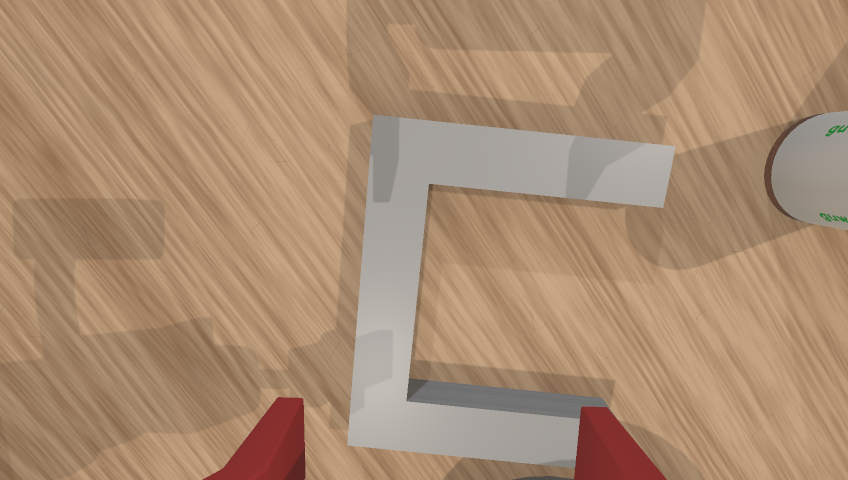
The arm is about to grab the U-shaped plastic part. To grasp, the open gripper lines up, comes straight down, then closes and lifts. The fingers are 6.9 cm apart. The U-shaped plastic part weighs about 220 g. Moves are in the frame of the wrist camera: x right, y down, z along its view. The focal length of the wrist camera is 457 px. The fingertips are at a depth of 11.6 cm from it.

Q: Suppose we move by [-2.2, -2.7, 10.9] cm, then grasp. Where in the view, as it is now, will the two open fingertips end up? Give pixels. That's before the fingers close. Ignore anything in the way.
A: [318, 287] and [458, 291]

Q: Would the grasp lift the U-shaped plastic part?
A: Yes
